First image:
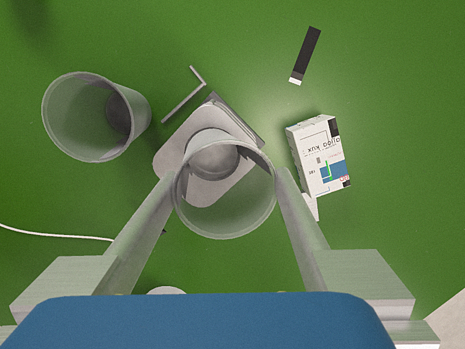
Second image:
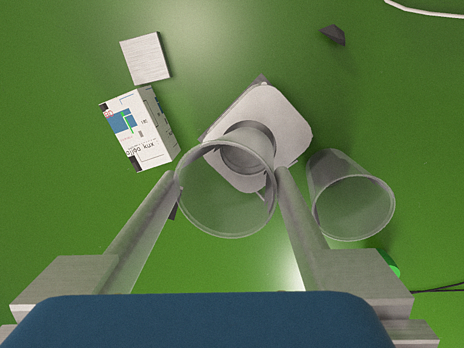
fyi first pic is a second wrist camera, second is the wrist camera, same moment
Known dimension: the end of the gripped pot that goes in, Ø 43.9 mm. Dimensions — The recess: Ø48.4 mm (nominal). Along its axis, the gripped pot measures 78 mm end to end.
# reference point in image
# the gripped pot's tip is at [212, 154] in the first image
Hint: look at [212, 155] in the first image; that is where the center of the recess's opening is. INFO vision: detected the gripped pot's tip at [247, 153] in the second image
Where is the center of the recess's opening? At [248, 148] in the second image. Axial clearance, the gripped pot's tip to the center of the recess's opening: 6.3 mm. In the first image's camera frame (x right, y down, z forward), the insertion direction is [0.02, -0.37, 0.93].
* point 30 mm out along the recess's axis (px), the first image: [208, 166]
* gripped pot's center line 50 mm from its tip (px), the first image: [220, 175]
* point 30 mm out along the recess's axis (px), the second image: [249, 159]
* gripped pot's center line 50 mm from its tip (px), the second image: [234, 175]
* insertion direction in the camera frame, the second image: [0.02, -0.37, 0.93]
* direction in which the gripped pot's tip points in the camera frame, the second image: [0.22, -0.37, 0.90]
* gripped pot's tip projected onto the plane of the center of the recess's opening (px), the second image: [246, 151]
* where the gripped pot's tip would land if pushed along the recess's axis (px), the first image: [213, 152]
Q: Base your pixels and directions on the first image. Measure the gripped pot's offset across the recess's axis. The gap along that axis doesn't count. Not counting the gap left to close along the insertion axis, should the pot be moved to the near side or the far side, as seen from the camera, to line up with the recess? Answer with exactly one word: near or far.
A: far
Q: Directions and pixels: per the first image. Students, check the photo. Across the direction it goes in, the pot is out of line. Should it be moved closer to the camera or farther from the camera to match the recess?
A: Farther
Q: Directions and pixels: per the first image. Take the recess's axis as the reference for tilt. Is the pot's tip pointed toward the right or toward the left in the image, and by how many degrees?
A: Toward the left, 11°
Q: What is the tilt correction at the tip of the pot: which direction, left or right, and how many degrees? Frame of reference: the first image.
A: Right, 11°
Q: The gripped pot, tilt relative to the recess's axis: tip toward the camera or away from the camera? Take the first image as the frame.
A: away
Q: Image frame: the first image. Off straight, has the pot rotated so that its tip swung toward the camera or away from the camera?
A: Away from the camera
